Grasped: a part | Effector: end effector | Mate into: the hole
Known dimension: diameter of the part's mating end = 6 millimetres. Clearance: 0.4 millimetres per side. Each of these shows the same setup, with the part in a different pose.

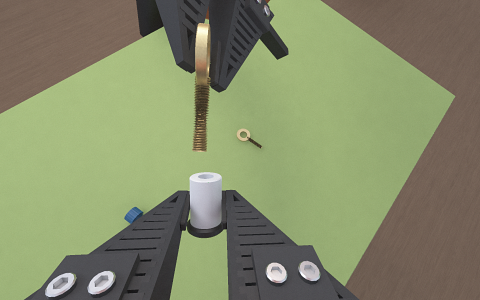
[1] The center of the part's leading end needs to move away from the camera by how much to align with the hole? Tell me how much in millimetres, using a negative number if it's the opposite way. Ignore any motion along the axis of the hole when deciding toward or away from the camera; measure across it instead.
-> 5.6
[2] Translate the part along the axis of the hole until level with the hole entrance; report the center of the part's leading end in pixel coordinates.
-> (199, 180)
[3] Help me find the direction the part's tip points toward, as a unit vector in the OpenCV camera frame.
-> [-0.07, 0.99, 0.13]

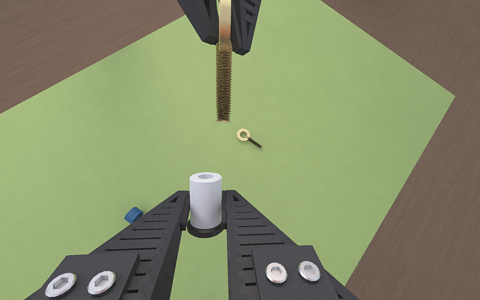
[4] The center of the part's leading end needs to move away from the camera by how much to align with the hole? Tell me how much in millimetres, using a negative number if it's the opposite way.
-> 7.5
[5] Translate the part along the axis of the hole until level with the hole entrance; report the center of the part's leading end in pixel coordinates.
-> (222, 181)
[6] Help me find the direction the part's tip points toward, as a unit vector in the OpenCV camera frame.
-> [-0.02, 0.99, 0.12]

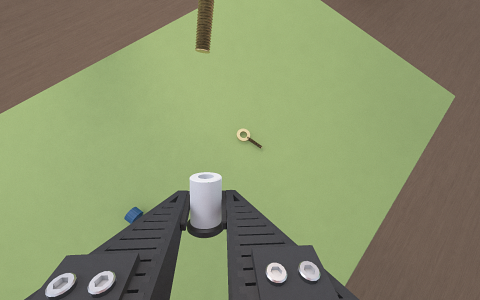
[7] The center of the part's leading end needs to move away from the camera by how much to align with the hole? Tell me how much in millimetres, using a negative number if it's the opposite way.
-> -1.8
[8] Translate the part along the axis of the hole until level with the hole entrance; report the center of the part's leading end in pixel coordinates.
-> (203, 175)
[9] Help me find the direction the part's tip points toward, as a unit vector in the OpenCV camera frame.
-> [-0.13, 0.96, 0.26]

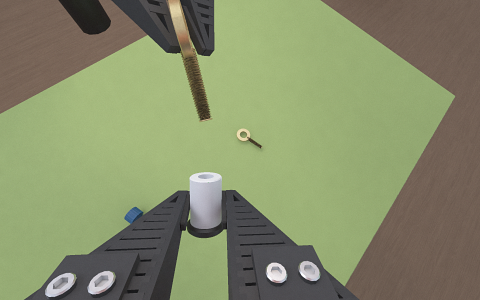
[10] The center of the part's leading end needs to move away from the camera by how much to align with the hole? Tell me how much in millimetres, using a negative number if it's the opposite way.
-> 0.1
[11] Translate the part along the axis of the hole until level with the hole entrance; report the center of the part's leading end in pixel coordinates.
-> (206, 176)
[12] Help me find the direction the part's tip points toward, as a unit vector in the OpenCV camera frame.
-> [0.23, 0.96, 0.15]

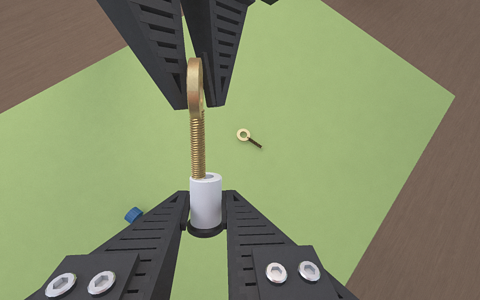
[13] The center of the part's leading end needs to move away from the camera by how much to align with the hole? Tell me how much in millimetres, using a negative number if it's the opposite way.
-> 1.8
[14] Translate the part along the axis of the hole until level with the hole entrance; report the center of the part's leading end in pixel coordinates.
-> (198, 177)
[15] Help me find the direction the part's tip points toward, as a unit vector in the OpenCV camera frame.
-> [-0.04, 0.95, 0.32]
